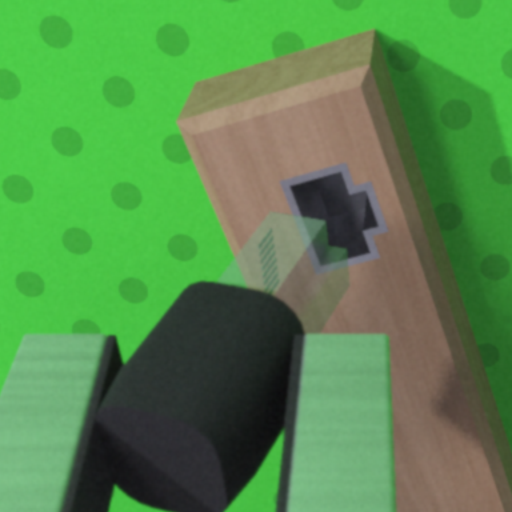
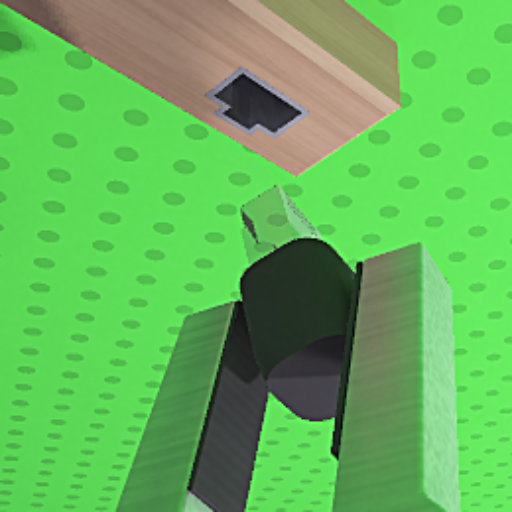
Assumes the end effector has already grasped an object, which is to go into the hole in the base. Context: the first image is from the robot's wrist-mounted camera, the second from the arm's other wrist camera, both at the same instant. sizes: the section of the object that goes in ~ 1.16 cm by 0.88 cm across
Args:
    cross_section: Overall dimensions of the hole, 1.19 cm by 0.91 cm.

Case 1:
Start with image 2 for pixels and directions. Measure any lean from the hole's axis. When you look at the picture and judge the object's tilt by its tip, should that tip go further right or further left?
The tip should go further right.
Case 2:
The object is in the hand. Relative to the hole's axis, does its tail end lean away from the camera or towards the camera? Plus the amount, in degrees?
Towards, 18°
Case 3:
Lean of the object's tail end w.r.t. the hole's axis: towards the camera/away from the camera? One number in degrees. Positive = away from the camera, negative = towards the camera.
-18
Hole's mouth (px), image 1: [330, 220]
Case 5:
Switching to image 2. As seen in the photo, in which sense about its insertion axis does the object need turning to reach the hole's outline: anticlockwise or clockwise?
anticlockwise
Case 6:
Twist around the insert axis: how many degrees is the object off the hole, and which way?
17°, clockwise
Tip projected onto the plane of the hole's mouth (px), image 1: [318, 186]
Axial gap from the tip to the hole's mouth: 20.0 mm
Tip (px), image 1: [303, 257]
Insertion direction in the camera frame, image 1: [0.00, -0.54, 0.84]
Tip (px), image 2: [280, 220]
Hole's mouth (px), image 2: [258, 104]
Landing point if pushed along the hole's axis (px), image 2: [282, 119]
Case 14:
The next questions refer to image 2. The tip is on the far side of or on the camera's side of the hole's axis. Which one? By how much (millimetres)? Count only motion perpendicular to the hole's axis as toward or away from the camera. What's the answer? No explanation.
Far side, 3.1 mm
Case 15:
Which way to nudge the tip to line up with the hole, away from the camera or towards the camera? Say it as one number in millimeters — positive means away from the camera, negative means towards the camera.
-3.1
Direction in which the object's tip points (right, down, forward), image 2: [-0.32, -0.66, 0.68]
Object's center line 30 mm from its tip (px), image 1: [180, 435]
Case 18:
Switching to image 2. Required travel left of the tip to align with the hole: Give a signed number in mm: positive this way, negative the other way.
3.8
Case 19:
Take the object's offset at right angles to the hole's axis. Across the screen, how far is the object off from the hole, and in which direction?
3.8 mm to the right
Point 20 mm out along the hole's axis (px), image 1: [318, 294]
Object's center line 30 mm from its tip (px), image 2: [321, 357]
